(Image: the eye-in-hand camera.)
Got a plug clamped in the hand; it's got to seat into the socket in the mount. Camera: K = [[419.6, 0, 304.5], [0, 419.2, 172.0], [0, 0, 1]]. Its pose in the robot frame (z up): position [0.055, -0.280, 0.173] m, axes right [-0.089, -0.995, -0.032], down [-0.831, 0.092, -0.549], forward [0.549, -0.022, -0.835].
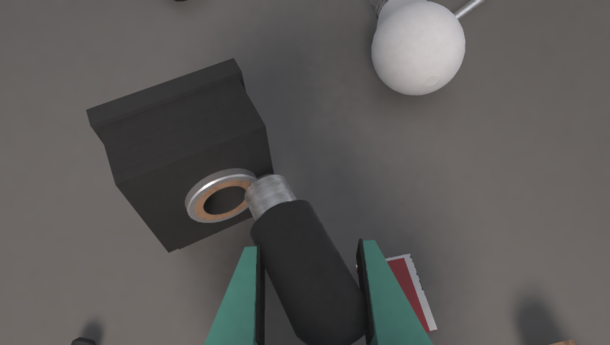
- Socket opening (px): [225, 200]
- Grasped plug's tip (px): [262, 184]
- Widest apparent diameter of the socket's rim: 46 px
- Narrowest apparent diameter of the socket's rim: 24 px
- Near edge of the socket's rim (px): [219, 189]
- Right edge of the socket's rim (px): [246, 190]
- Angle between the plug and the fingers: 24°
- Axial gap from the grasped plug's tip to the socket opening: 2.3 mm
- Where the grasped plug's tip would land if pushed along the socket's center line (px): [260, 178]
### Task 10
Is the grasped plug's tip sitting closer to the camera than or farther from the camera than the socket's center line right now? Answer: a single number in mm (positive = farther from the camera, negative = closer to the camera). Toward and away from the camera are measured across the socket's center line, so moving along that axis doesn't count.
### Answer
-2.7
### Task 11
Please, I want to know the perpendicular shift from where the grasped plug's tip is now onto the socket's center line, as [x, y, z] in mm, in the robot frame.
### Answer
[-4.4, 11.3, -3.7]
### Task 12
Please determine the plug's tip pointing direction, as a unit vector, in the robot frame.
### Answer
[0.93, 0.36, 0.00]
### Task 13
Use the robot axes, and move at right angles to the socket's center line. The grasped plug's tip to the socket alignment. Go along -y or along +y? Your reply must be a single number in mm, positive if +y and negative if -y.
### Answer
11.3
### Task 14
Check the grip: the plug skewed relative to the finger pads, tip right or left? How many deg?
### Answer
24° left
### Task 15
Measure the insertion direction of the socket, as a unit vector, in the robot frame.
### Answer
[0.93, 0.36, 0.00]
